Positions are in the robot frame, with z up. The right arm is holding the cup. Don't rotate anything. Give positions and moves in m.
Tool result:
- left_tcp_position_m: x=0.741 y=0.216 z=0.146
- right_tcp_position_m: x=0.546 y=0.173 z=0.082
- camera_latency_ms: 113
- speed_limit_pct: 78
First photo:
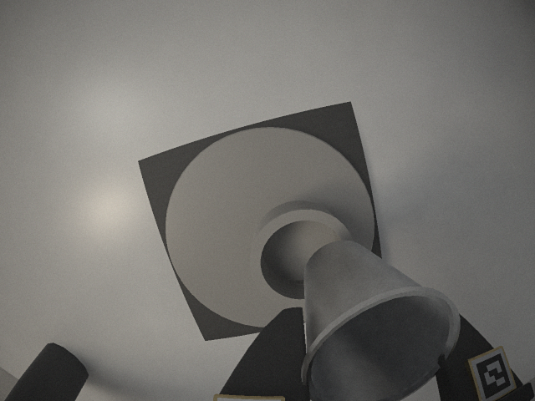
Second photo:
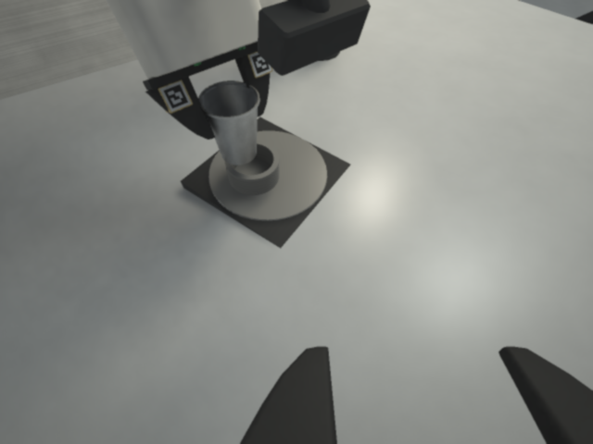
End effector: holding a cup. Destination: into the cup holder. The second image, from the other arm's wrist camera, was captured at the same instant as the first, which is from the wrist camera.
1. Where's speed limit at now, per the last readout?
78%
